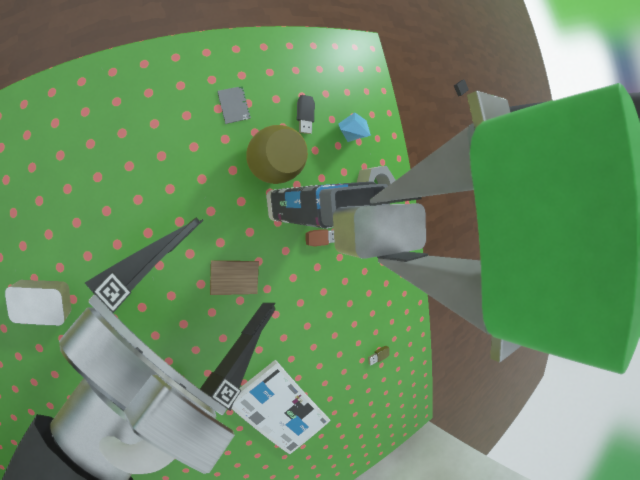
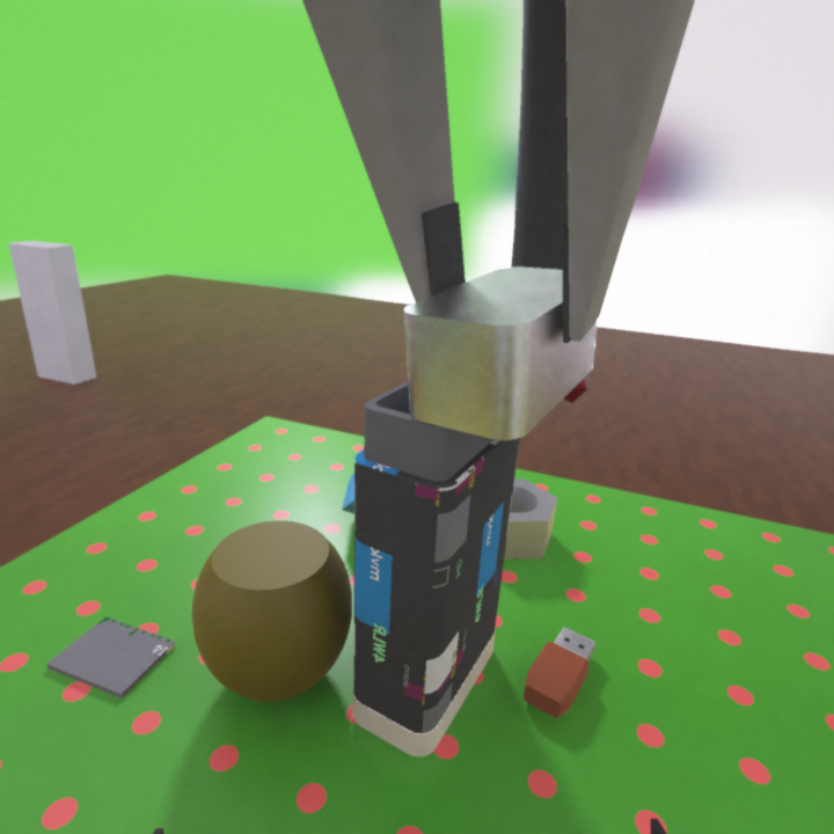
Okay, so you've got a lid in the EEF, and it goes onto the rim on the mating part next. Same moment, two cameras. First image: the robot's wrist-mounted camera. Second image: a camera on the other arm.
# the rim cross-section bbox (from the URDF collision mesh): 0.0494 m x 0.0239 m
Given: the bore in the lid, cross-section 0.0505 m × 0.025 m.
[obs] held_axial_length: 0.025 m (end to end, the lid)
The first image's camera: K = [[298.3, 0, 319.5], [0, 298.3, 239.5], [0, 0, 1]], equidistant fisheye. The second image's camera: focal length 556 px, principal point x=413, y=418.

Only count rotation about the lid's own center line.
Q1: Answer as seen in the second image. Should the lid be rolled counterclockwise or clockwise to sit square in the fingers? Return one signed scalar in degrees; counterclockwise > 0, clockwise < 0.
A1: 4

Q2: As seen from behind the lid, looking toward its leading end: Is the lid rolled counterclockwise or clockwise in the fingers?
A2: Clockwise

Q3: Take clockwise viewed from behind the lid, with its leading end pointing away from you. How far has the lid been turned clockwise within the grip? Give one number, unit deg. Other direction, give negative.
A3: 4
